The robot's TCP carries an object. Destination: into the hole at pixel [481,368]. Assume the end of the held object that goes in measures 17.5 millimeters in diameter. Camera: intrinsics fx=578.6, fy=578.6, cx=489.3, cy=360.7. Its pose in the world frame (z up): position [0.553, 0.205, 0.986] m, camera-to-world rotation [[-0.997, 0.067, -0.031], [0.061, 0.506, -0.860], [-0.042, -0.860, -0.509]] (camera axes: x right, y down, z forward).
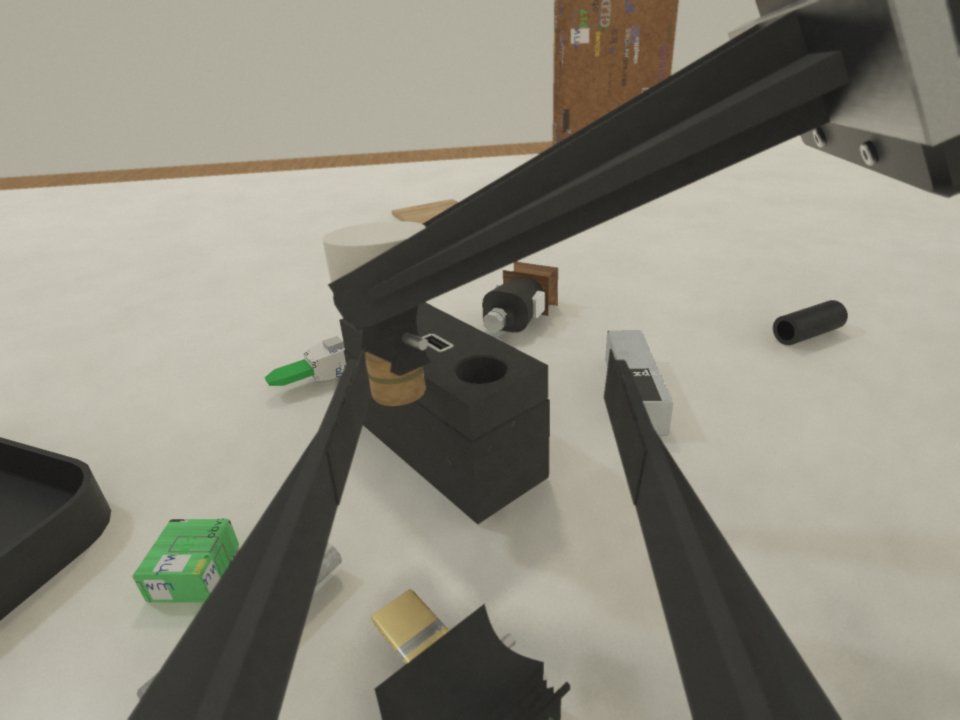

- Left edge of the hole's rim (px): [455, 371]
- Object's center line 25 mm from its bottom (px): [388, 322]
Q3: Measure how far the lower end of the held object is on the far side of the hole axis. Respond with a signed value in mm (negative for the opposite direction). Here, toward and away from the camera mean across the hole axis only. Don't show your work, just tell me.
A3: -12
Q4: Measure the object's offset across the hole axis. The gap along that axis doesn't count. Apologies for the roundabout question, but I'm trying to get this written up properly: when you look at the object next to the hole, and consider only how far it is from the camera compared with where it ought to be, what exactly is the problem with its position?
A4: It's too close to the camera
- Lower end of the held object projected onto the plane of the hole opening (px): [399, 395]
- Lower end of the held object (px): [399, 393]
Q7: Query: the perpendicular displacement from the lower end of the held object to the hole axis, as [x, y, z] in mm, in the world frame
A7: [-27.5, -13.5, 0.0]
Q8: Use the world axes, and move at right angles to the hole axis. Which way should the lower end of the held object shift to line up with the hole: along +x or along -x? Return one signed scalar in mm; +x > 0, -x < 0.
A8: -28
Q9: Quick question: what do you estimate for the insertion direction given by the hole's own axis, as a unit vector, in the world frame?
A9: [0.00, 0.00, -1.00]
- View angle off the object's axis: 62°
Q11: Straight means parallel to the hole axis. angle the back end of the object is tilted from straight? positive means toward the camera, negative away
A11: -5°
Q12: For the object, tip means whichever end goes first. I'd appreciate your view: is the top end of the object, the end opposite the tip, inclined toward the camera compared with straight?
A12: No
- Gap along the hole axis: 1 mm
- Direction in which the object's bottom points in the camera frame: [0.07, 0.90, 0.43]
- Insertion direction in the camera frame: [0.04, 0.86, 0.51]
